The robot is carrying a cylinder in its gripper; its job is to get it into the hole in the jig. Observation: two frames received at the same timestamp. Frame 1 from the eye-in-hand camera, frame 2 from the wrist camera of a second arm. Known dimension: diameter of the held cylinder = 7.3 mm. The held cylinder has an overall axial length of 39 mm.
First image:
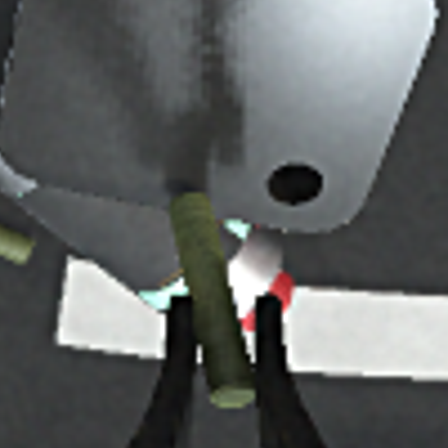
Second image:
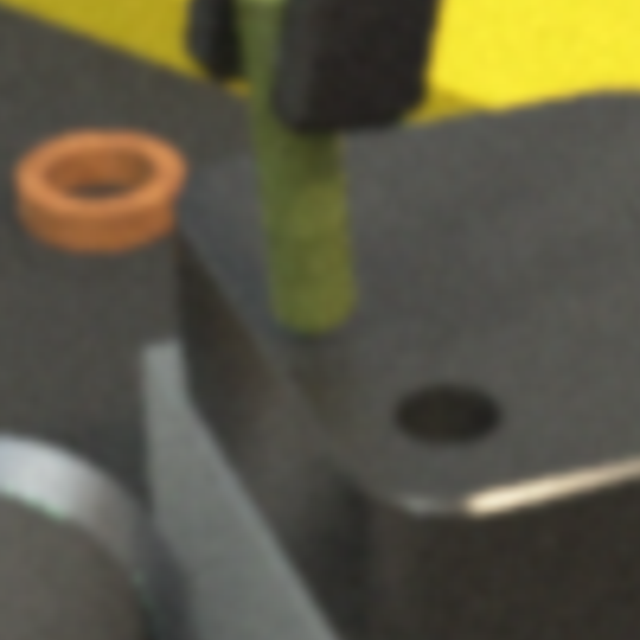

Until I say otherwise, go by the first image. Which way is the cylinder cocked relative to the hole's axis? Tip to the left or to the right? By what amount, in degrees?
Left, 10°
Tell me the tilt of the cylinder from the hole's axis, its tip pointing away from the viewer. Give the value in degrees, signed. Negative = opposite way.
-11
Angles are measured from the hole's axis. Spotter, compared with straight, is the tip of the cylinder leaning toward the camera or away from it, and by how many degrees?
Toward the camera, 11°
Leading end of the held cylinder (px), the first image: (188, 202)
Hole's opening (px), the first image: (295, 184)
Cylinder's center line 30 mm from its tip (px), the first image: (223, 348)
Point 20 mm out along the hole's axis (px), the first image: (303, 265)
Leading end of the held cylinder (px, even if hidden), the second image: (314, 307)
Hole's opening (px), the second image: (447, 415)
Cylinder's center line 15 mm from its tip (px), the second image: (302, 184)
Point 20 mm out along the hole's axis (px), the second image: (446, 211)
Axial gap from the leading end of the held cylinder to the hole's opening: 2.5 mm
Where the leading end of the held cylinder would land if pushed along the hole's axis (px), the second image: (315, 331)
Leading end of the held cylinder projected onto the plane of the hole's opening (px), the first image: (188, 193)
